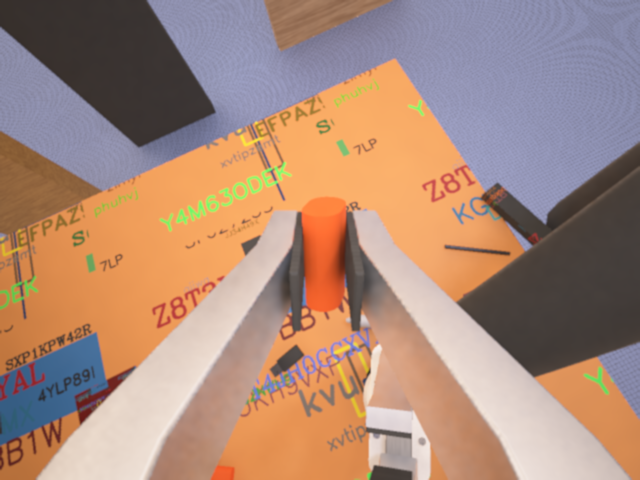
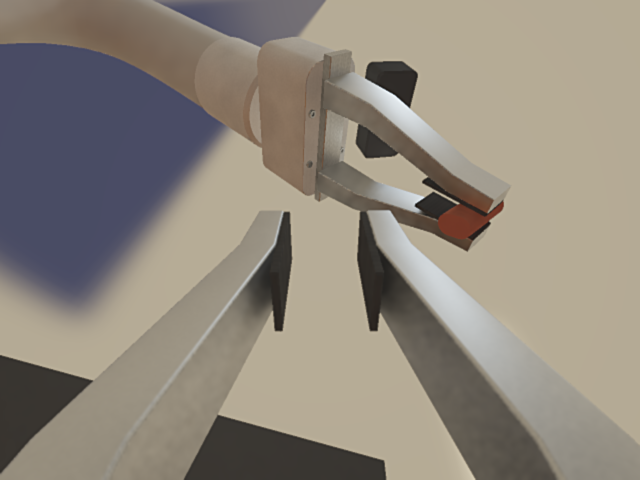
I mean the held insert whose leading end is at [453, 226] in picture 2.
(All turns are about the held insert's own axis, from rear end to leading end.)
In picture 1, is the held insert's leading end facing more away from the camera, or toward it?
Away

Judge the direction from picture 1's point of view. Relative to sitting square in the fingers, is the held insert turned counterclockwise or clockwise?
Clockwise

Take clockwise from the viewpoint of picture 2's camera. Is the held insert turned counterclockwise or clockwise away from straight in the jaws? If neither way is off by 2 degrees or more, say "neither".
Counterclockwise

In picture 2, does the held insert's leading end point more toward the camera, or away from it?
Toward

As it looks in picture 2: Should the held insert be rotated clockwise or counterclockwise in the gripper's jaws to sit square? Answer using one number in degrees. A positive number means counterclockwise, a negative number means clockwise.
-18
